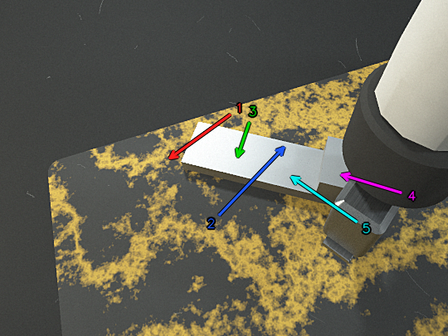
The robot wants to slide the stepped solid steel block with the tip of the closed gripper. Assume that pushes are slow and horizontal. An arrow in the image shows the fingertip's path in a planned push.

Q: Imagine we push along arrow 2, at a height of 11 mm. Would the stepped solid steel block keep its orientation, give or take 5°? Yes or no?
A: No
